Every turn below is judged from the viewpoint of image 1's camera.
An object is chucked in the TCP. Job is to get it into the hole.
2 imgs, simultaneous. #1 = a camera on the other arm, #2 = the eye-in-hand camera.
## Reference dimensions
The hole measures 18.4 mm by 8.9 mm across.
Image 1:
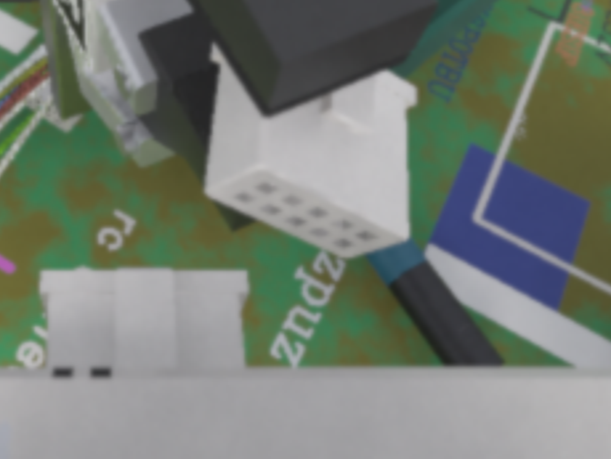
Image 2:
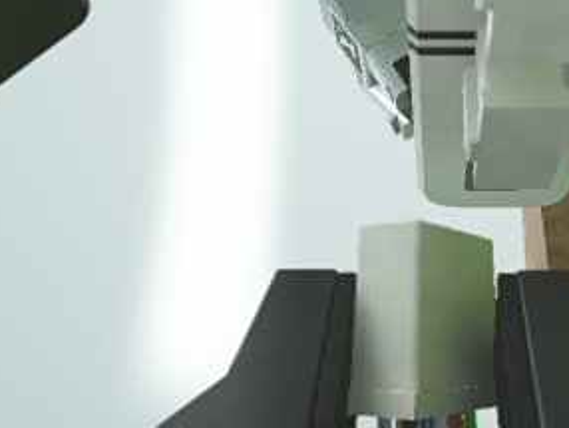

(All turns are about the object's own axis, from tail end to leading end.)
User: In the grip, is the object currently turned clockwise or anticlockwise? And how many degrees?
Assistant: 31° clockwise
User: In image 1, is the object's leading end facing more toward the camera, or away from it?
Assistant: toward
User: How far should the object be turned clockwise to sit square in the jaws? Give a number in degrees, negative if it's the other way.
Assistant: -31
